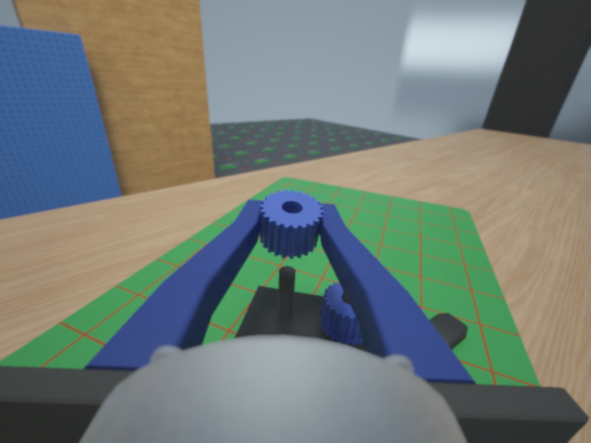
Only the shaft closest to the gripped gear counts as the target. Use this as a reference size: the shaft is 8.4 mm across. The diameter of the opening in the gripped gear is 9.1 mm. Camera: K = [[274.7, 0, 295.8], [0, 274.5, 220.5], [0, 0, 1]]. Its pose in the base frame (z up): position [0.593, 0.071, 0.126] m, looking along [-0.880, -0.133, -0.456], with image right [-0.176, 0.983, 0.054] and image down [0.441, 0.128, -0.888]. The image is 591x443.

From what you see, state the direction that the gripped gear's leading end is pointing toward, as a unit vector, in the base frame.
[-0.20, -0.08, -0.98]
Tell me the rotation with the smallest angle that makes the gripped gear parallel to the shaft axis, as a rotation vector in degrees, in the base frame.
[5, -11, 0]
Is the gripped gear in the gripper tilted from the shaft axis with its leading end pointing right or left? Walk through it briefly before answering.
Leading end at (288, 237)
10 mm back along its center line: (290, 221)
If it were straight, that would be at (289, 218)
The difference has a component of 1.0 px right
At about 2.26 px/mm, that's 1.0 / 2.26 = 0.4 mm
Its back end leans asin(0.4 / 10) = 2° that way, so its leading end points left
Final answer: left
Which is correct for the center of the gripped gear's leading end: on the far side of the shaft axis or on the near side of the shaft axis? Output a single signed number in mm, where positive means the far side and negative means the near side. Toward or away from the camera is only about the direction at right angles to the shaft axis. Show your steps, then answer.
Leading end at (288, 237), shaft at (287, 271)
Gap along the axis ≈ 19.2 mm
Pushed straight on, it lands at (287, 271)
Its miss has a component of 0.2 px to the near side
Scale that way ≈ 1.25 px/mm
Offset = 0.2 / 1.25 = 0.2 mm
Final answer: -0.2
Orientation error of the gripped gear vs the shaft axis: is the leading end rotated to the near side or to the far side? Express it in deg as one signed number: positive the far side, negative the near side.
+12
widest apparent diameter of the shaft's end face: 17 px
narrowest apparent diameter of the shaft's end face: 10 px
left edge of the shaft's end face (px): (278, 270)
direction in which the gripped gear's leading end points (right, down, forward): [-0.10, 0.77, 0.63]
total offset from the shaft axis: 0.2 mm
